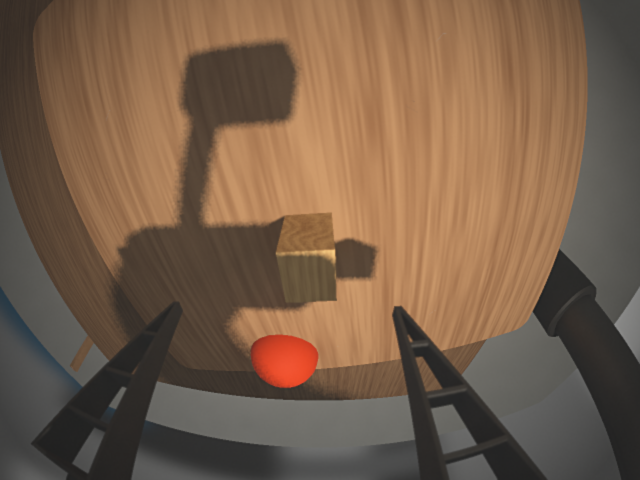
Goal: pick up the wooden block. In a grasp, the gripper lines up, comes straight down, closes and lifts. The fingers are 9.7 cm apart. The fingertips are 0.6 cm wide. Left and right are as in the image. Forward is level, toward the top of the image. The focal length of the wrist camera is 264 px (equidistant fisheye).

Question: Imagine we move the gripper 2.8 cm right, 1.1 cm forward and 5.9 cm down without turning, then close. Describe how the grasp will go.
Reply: A finger catches its edge, and pushes it aside.
